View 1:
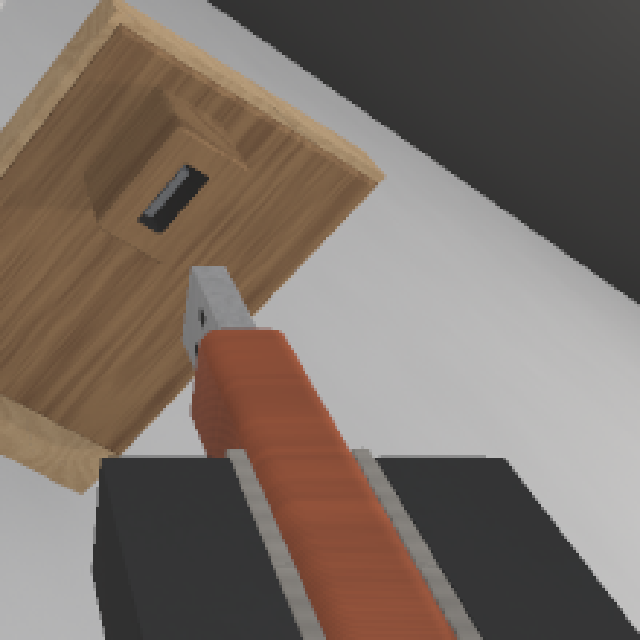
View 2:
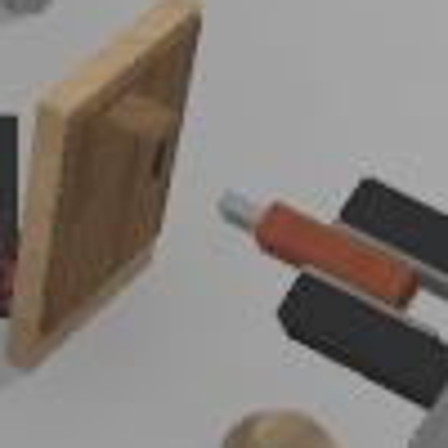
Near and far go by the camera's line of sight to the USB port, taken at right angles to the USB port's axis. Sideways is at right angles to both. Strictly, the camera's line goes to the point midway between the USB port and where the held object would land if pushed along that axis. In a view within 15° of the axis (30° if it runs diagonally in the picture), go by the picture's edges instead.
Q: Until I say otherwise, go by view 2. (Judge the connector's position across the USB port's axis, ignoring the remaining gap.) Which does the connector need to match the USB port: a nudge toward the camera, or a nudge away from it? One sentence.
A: It needs a nudge toward the camera.
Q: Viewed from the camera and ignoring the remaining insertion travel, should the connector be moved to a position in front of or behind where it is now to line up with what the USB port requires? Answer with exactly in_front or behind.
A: in_front
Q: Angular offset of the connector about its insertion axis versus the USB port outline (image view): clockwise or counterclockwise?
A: counterclockwise
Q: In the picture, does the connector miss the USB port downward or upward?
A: It misses downward in the picture.
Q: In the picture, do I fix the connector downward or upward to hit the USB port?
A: Fix it upward in the picture.
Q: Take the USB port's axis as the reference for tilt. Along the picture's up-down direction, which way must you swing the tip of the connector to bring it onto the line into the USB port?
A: Upward
